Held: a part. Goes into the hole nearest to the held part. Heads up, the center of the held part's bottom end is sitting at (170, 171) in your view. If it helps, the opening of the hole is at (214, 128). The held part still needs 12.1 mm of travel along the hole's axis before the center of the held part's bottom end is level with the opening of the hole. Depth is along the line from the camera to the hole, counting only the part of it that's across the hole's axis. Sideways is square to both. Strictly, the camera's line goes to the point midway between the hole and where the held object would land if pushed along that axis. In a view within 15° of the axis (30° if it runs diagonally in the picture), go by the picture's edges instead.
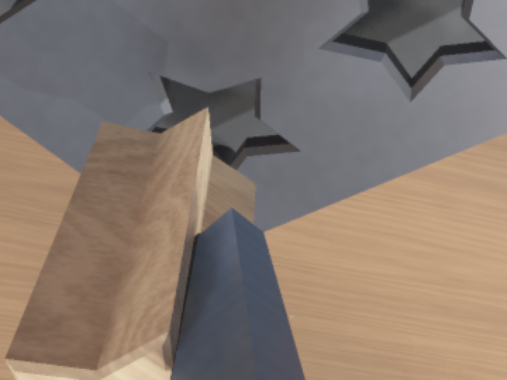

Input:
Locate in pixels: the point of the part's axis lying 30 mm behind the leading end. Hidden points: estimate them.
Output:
(136, 321)
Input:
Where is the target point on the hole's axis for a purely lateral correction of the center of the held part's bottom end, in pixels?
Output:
(195, 188)
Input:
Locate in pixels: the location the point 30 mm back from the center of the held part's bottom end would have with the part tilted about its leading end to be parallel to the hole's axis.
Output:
(100, 372)
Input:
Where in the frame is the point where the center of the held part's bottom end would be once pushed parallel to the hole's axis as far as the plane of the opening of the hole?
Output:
(191, 110)
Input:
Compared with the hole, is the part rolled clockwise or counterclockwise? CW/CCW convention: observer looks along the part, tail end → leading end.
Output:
counterclockwise
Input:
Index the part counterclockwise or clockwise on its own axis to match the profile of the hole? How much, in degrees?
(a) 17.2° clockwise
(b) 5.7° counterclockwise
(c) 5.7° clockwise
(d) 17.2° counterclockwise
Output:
c
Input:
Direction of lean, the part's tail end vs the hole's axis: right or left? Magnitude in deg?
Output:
right, 3.8°
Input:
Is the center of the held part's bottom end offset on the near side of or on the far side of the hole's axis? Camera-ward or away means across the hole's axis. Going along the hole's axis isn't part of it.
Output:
near side
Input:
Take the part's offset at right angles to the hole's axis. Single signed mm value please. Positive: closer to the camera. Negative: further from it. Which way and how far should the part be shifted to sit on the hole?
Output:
-2.5
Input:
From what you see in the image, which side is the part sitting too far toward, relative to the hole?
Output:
The left
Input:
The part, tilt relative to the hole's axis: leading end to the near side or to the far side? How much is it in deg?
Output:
far side, 19.4°
